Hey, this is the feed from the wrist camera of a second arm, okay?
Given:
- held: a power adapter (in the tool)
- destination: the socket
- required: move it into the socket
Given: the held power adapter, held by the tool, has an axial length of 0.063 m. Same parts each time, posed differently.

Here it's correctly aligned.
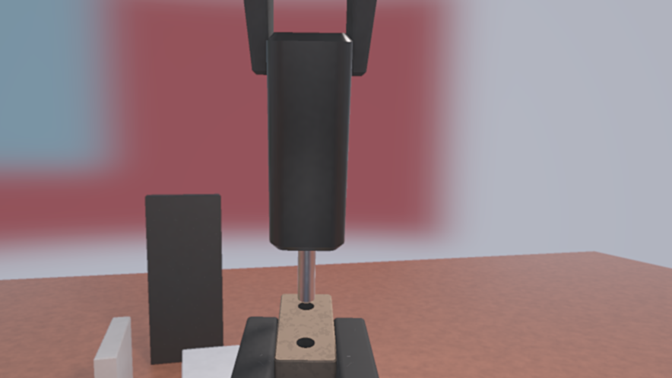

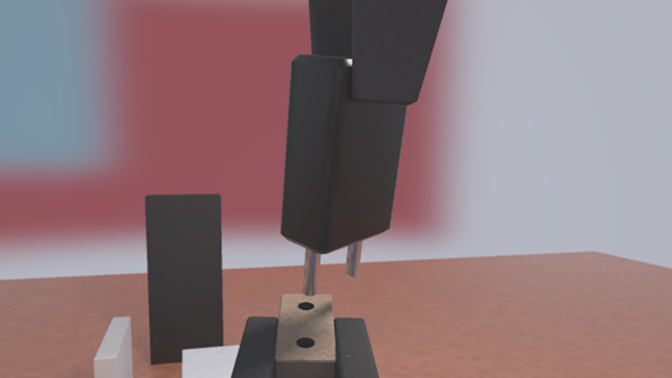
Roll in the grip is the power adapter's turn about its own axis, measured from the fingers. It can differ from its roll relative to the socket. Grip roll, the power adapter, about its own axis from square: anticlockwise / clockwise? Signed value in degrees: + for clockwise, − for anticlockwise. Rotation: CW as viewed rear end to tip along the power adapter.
-31
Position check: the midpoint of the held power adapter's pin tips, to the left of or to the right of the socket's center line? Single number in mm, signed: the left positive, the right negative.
-7.1
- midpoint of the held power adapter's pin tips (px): (331, 283)
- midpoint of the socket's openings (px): (305, 323)

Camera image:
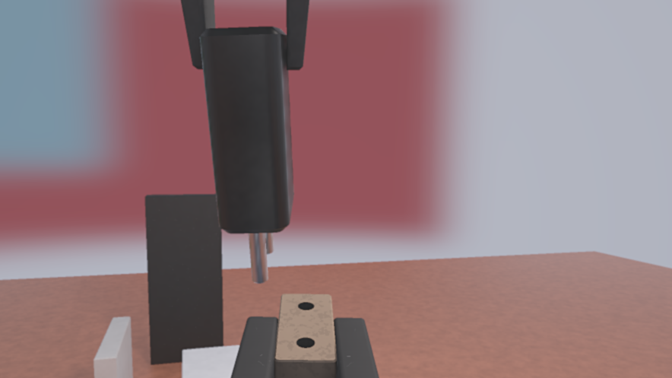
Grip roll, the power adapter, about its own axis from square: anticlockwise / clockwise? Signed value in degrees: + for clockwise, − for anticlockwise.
3
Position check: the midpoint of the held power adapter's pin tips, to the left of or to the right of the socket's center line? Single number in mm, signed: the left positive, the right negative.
11.9
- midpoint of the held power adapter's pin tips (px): (263, 265)
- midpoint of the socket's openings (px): (305, 323)

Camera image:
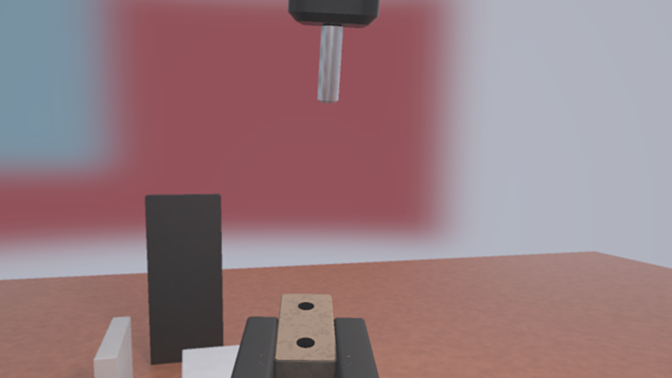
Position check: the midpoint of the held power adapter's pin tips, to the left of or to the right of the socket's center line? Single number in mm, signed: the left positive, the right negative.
-4.5
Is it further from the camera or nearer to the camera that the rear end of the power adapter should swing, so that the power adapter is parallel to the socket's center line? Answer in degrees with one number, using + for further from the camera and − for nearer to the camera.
0
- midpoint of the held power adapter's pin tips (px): (328, 97)
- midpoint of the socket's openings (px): (305, 323)

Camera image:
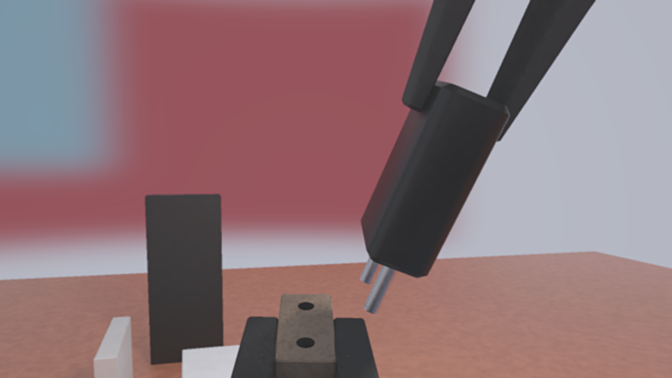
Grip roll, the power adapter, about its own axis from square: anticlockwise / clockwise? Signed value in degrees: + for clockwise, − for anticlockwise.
0
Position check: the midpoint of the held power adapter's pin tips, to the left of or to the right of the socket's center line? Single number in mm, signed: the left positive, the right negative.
-17.6
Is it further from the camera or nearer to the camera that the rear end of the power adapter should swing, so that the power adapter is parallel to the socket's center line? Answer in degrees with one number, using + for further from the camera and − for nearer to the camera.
-2
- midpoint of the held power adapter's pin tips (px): (367, 295)
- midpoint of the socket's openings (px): (305, 323)

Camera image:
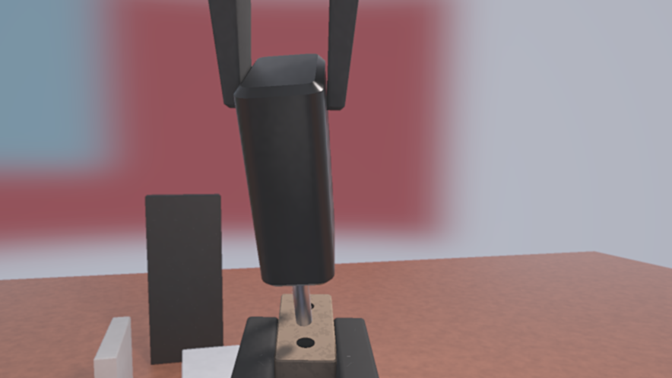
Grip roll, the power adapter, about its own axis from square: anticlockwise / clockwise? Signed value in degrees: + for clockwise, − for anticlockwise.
0
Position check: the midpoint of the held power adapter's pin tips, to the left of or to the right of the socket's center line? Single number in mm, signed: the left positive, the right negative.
0.0
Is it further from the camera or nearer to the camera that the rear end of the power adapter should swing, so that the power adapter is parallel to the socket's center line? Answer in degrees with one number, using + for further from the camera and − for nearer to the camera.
10
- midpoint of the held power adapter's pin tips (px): (306, 299)
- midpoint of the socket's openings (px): (305, 323)

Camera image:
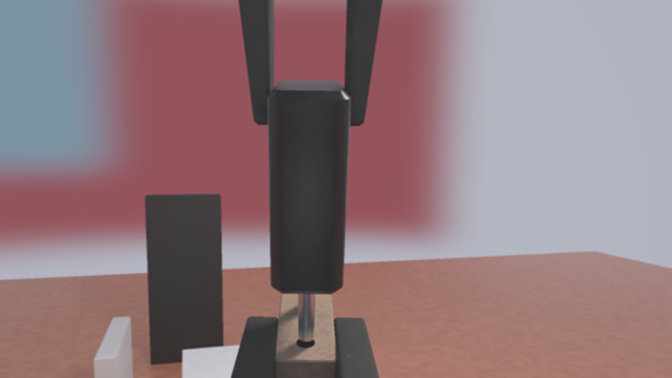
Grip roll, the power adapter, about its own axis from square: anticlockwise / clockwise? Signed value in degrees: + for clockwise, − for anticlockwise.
0
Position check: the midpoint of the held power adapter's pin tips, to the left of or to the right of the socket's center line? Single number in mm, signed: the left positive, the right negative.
-0.2
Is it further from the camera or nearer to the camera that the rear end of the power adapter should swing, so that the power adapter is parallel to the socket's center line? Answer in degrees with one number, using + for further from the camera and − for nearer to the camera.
0
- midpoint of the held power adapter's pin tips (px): (306, 318)
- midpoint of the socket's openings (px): (305, 323)

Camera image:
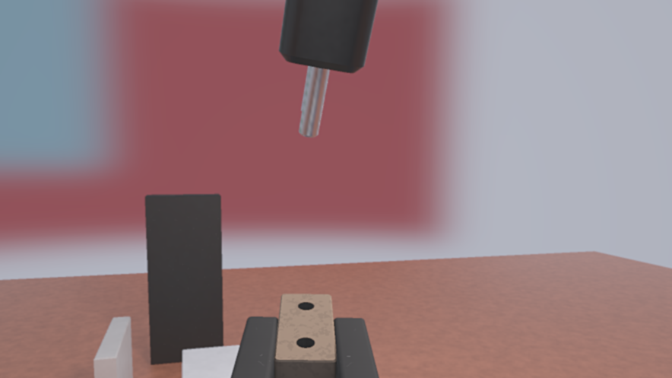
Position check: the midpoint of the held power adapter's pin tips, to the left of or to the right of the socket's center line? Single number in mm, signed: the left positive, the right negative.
0.0
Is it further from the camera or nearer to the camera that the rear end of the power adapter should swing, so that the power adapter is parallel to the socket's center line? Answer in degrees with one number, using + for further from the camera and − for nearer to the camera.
7
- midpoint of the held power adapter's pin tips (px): (308, 123)
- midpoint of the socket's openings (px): (305, 323)
